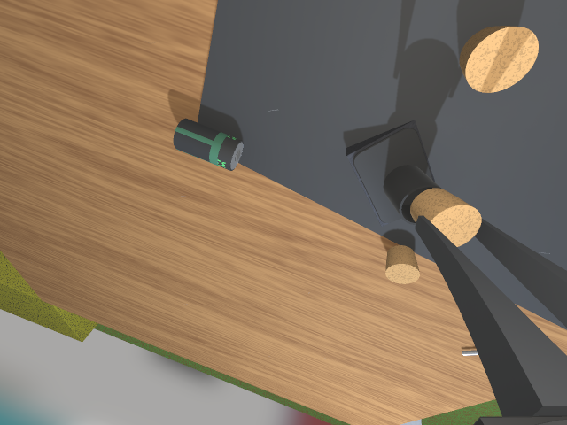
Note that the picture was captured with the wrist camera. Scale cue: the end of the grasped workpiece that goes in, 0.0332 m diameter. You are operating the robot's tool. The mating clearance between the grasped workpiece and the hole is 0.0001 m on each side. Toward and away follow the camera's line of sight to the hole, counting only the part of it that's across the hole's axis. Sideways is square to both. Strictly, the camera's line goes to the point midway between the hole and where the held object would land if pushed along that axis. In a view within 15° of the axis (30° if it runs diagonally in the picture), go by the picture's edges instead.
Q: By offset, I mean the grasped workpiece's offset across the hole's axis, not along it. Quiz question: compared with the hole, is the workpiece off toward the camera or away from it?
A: Toward it

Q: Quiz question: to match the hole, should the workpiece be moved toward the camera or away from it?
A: Away from it

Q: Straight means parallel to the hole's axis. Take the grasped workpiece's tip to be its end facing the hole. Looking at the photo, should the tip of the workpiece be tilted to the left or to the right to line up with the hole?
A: To the right.

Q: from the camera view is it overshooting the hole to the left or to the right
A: to the right

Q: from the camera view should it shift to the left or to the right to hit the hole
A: to the left
